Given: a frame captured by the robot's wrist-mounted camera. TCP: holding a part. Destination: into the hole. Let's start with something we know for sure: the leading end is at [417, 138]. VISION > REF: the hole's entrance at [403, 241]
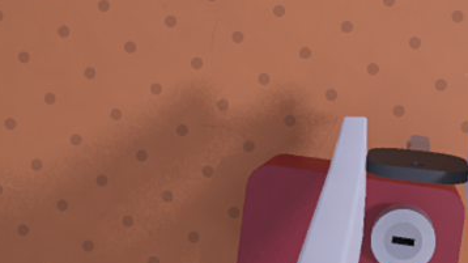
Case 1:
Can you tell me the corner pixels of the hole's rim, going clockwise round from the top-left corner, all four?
[392, 235], [415, 238], [413, 246], [391, 243]
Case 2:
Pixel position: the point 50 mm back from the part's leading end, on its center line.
[417, 168]
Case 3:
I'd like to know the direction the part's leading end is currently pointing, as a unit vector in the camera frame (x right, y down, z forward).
[0.06, -0.12, 0.99]
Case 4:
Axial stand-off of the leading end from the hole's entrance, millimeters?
Can't tell exactly when looking along the axis: about 0 to 27 mm. A side view would settle it.
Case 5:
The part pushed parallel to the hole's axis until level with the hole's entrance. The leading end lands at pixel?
[416, 133]
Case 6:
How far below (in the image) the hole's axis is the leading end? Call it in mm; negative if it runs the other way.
-38
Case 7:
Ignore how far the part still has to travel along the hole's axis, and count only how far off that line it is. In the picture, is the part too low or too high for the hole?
It's too high in the picture.
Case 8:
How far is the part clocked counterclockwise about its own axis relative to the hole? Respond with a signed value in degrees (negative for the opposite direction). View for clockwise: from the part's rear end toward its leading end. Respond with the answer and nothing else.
+2
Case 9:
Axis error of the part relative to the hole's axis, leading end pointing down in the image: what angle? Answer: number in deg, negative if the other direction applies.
-3
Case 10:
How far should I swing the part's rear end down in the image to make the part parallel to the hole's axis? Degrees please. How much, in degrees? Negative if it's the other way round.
-3
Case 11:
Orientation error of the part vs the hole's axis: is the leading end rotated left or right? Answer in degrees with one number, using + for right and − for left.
+1
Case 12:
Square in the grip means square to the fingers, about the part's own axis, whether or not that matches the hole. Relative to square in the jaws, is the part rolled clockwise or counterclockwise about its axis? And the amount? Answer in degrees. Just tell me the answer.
clockwise, 4°
